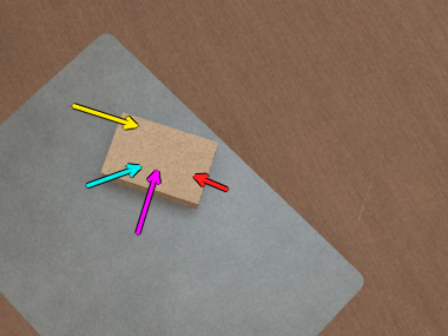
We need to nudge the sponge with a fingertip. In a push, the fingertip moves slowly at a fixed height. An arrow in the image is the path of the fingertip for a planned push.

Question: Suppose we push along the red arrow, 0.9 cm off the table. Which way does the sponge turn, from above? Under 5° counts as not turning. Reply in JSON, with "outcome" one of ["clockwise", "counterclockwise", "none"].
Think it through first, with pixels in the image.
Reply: The push goes from (226, 189) to (196, 176).
In the image, it goes mostly left.
The center of mass is at (160, 160).
The push's line passes through the center of mass.
Pushing left, through the center of mass, slides it with almost no turn.
Answer: {"outcome": "none"}
